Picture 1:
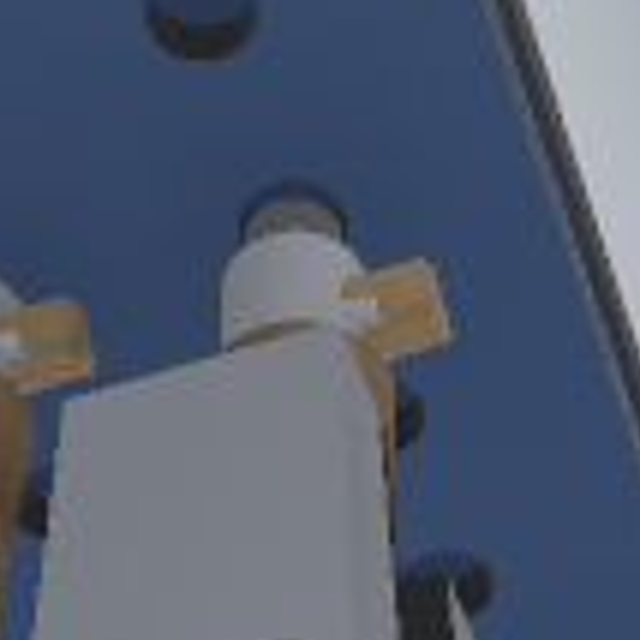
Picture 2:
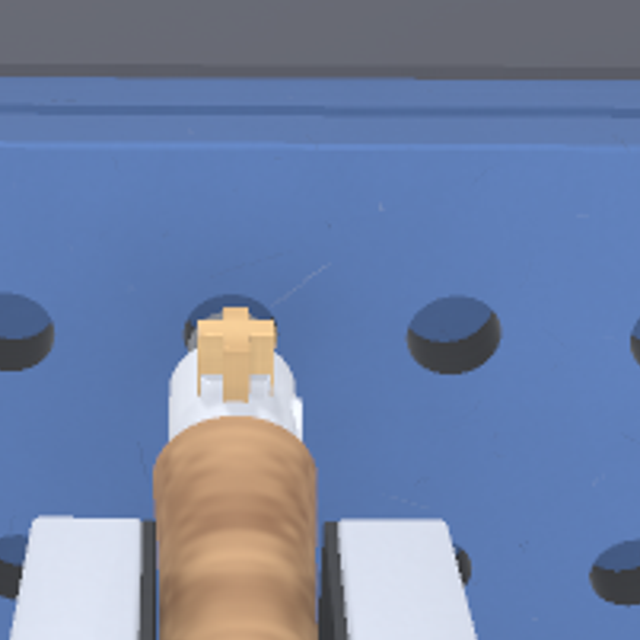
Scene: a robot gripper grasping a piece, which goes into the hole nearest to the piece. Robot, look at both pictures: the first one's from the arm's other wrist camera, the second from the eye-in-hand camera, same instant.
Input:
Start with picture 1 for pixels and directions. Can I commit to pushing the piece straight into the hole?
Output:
Yes. It's lined up and straight, so guide it straight in.
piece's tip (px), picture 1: (293, 238)
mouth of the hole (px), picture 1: (292, 226)
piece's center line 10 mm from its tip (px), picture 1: (295, 312)
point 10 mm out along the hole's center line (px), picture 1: (294, 299)
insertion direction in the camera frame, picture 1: [0.02, -0.58, 0.81]
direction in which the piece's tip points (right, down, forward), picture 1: [0.02, -0.58, 0.82]
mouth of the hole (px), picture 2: (230, 334)
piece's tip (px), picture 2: (231, 344)
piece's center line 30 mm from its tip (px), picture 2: (236, 556)
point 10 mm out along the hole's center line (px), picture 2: (232, 397)
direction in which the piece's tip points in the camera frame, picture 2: [0.02, -0.58, 0.81]
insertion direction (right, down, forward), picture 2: [0.01, -0.59, 0.81]
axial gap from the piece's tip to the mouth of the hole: 1.7 mm
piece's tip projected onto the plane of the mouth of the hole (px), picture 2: (230, 334)
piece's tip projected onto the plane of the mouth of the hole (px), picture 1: (292, 226)
